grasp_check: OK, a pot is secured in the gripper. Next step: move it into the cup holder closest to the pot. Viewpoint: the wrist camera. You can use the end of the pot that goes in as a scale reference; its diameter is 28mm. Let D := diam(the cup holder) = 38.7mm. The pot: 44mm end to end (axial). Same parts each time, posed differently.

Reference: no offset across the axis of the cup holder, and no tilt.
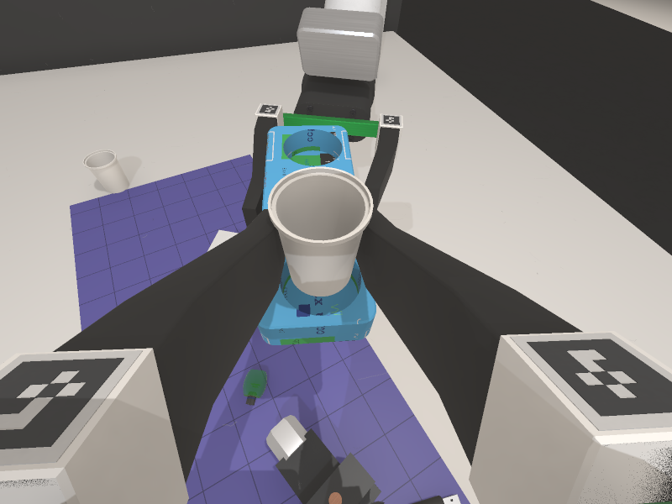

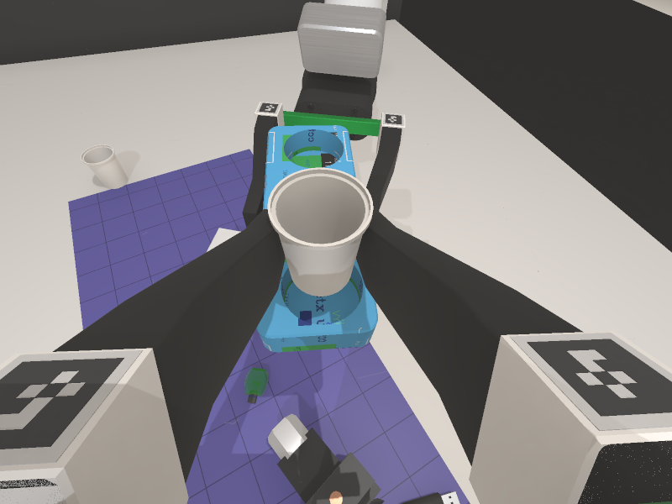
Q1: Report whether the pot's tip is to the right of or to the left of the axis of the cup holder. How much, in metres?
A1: 0.0007 m left

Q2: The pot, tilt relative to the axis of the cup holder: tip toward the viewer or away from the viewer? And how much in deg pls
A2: 0 degrees

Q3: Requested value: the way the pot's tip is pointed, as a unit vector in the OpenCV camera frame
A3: [-0.04, 0.56, 0.83]

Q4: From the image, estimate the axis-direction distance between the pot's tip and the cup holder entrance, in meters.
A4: 0.0088

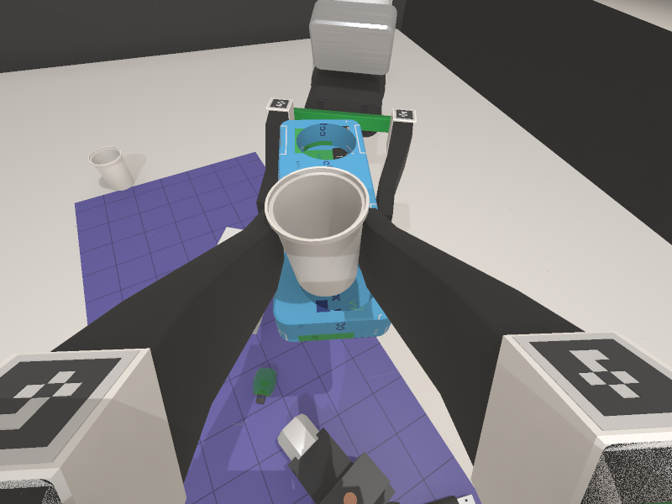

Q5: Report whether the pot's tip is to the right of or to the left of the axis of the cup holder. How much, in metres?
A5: 0.0062 m left

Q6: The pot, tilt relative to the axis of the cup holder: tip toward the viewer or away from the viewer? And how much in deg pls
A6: 0 degrees

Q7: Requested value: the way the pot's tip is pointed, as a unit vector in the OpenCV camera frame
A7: [0.05, 0.59, 0.80]

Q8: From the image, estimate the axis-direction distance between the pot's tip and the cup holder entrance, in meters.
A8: 0.0029

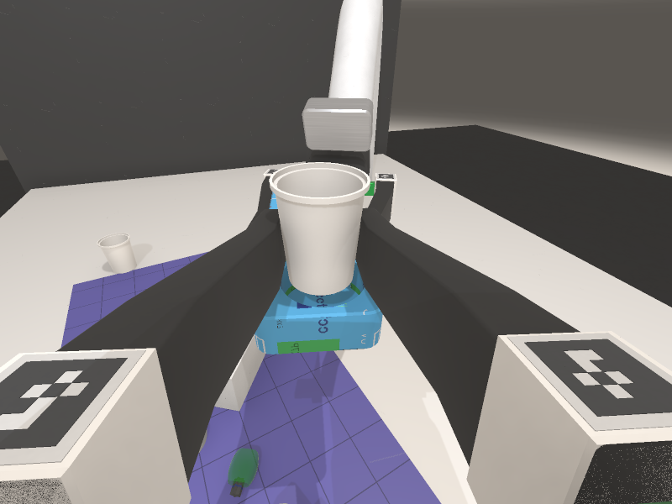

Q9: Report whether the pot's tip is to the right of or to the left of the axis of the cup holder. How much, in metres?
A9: 0.0009 m left

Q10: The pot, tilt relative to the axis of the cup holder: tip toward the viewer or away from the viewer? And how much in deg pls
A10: 0 degrees

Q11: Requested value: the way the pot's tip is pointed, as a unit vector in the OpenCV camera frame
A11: [-0.02, 0.83, 0.55]

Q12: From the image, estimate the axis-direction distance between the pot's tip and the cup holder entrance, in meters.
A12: 0.0039

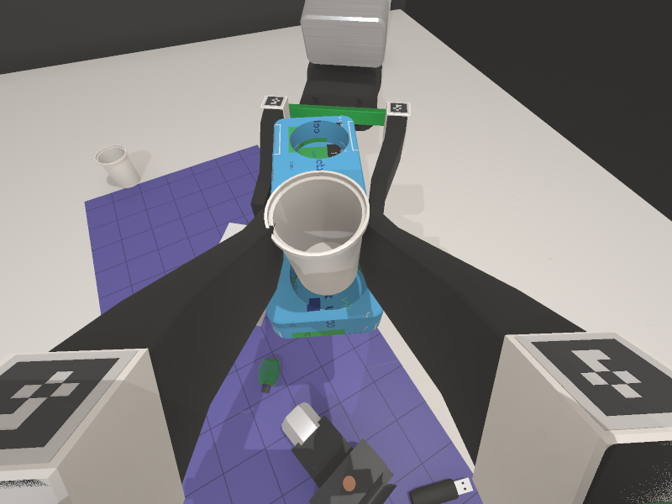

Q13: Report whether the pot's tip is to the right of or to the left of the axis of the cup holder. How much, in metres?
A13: 0.0011 m left

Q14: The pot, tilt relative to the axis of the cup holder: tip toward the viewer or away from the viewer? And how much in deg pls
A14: 4 degrees away

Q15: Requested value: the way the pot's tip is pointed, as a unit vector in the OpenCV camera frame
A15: [0.06, 0.49, 0.87]

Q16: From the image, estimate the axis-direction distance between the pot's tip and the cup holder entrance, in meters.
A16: 0.0070

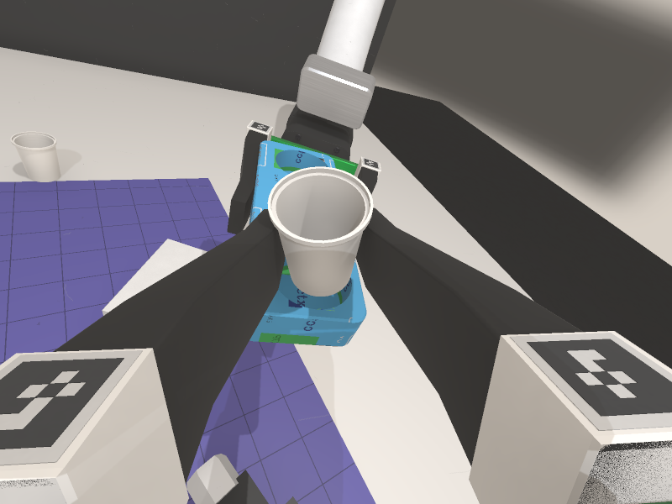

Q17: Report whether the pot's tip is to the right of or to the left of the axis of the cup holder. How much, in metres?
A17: 0.0025 m right

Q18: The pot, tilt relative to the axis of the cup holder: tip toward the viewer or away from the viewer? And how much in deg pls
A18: 15 degrees away

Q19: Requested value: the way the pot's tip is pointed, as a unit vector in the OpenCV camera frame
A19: [-0.04, 0.58, 0.81]

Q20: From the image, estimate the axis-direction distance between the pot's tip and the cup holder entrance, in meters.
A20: 0.0048

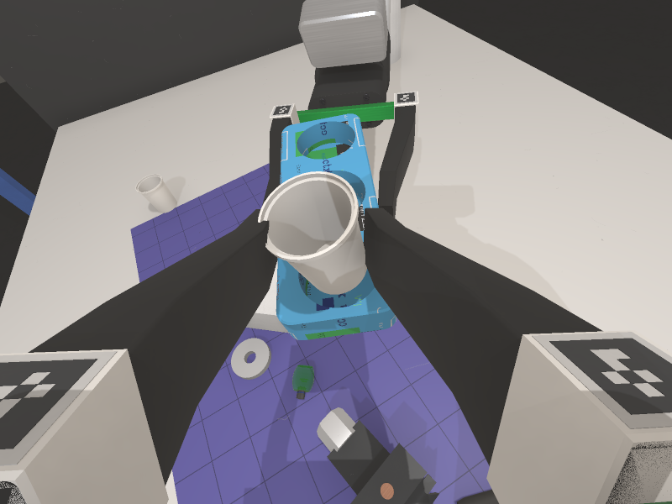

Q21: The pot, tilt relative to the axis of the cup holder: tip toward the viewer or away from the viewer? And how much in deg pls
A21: 5 degrees away

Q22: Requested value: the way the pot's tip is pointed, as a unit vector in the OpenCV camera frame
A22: [0.25, 0.46, 0.85]

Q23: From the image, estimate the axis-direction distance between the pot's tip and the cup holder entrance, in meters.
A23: 0.0038

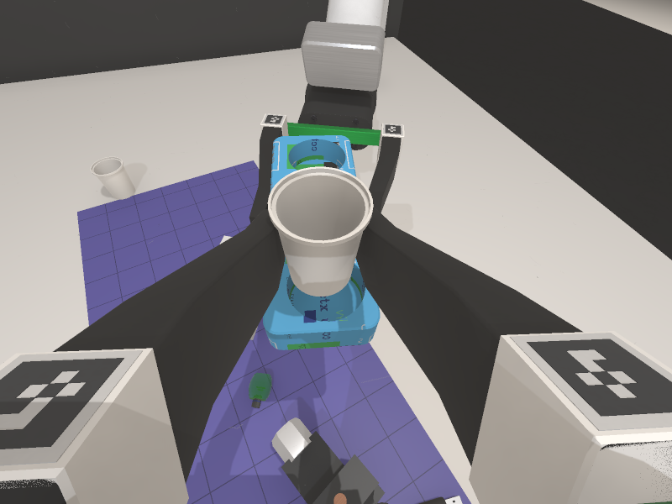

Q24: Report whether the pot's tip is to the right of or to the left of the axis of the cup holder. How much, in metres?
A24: 0.0026 m left

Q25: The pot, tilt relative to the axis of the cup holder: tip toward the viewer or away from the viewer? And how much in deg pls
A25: 0 degrees

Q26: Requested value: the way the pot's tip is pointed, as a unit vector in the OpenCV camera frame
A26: [-0.04, 0.58, 0.81]

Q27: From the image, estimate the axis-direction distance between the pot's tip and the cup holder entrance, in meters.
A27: 0.0145
